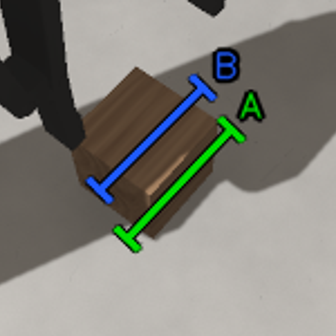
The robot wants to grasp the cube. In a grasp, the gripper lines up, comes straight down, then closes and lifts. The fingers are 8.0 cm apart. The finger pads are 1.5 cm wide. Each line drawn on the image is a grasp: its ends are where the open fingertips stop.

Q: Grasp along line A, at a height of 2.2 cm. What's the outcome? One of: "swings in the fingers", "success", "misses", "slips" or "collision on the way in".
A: success
